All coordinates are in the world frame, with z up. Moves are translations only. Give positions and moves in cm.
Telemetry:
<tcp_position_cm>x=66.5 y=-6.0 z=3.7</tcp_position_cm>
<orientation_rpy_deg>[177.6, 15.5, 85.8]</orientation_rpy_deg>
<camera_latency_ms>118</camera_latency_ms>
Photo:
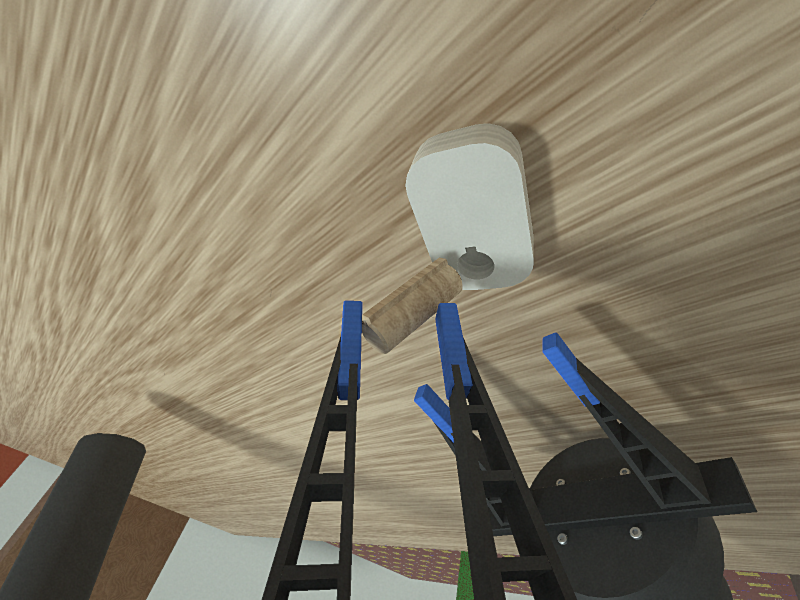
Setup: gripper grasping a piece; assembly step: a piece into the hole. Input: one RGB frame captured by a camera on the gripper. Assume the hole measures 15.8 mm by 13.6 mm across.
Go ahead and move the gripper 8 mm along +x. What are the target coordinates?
x=67.3 y=-6.0 z=3.7
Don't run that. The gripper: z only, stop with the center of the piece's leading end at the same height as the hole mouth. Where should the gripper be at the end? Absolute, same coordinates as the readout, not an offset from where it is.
x=66.5 y=-6.0 z=3.2
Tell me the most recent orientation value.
[177.6, 15.5, 85.8]
